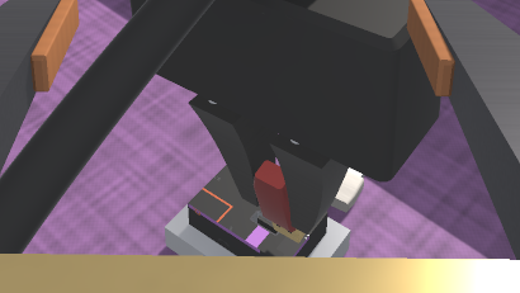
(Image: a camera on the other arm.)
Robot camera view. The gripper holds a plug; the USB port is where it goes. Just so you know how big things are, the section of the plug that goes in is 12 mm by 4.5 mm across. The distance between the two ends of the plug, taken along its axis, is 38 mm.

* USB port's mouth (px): [266, 222]
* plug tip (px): [289, 231]
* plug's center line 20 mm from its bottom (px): [281, 202]
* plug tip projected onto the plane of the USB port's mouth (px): [288, 244]
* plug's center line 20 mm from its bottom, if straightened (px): [290, 196]
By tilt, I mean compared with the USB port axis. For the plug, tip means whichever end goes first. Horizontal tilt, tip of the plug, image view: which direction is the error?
Right
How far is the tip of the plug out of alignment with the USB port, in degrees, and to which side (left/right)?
10 degrees, right
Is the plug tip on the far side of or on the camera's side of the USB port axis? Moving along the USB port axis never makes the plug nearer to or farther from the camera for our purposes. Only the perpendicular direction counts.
camera's side
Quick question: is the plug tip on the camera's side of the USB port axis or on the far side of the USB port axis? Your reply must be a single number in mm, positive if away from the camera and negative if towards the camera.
-9.7
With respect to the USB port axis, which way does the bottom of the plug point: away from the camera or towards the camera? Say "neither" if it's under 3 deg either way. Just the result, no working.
away
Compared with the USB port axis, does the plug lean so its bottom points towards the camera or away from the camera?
away
